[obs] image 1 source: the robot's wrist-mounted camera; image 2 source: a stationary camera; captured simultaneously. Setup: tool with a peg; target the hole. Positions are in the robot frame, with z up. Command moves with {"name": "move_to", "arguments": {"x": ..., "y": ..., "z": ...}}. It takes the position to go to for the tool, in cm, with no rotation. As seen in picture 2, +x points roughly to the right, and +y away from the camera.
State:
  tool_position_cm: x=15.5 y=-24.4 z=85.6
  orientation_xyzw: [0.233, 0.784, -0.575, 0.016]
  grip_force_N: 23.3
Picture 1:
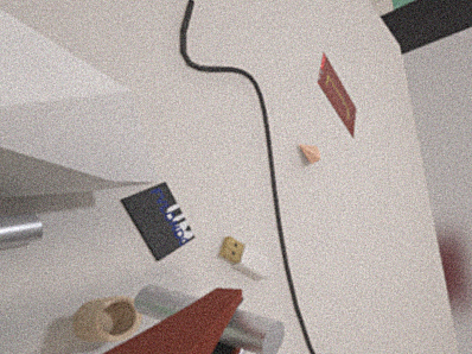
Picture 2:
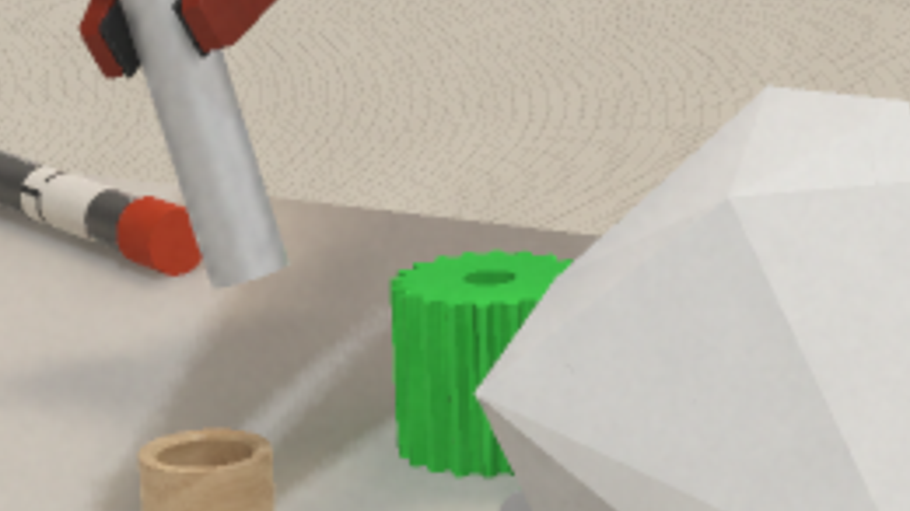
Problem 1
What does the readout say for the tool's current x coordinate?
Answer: 15.5 cm
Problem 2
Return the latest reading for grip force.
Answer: 23.3 N
